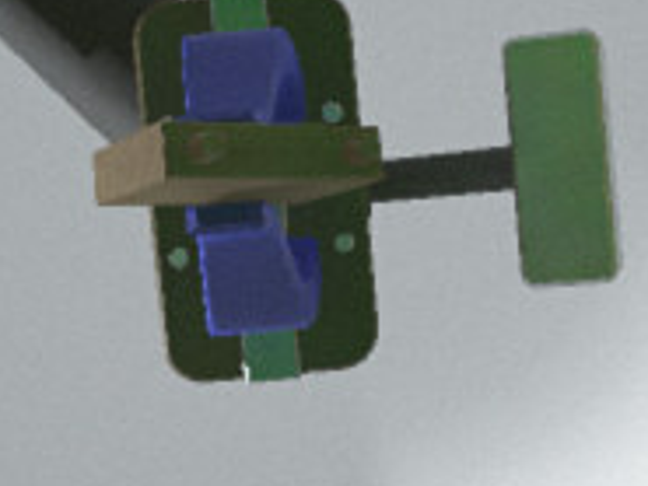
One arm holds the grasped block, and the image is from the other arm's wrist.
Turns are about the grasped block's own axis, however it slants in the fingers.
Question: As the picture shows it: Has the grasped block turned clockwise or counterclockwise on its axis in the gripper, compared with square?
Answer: clockwise
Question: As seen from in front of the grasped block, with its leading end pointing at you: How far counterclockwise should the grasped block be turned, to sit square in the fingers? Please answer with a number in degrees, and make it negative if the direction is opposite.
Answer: 3.5
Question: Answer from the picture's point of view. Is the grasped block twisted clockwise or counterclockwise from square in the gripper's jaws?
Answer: clockwise
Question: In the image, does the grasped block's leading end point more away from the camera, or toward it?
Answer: toward
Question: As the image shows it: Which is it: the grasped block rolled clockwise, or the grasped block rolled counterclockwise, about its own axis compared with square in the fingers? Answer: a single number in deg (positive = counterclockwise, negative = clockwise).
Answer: -3.5
